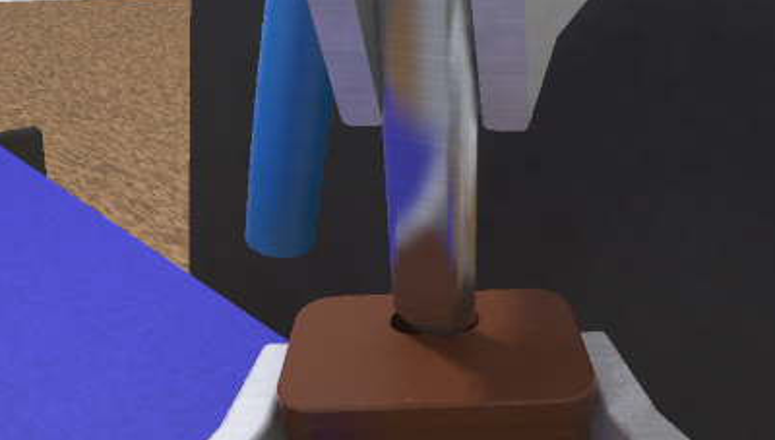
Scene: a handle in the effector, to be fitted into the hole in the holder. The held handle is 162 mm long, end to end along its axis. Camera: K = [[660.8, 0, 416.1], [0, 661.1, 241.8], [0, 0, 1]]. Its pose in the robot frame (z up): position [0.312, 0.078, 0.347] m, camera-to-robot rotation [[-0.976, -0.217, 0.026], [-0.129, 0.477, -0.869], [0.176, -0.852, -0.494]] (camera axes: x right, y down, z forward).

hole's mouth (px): (434, 319)
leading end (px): (434, 327)
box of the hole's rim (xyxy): [390, 305, 479, 334]
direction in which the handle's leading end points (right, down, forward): [0.03, 0.85, 0.52]
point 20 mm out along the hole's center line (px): (431, 226)
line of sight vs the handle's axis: 51 deg

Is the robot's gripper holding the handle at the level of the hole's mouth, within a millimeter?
yes
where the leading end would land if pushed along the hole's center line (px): (434, 328)

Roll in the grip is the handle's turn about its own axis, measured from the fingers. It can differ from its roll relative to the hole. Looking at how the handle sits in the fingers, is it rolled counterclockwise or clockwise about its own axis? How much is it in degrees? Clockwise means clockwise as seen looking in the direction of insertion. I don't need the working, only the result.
13 deg clockwise

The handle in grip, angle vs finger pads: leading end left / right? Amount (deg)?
2 deg left

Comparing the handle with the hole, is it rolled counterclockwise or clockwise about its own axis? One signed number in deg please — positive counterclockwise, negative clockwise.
-29

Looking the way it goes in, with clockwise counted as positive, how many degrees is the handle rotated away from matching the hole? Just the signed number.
+29

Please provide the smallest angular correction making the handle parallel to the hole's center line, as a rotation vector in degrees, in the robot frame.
[3, 1, -1]

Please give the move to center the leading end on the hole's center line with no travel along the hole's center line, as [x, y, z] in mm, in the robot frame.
[0.2, -3.0, 0.0]

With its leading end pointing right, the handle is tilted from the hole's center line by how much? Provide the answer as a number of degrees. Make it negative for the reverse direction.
-1

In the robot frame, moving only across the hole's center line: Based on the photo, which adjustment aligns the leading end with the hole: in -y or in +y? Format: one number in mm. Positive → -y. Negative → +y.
3

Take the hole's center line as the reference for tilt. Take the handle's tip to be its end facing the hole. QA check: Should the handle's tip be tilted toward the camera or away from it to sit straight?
The tip should be tilted 3° toward the camera.

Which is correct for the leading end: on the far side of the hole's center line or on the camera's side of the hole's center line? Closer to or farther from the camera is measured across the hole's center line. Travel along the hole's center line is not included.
camera's side
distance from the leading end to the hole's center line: 3 mm
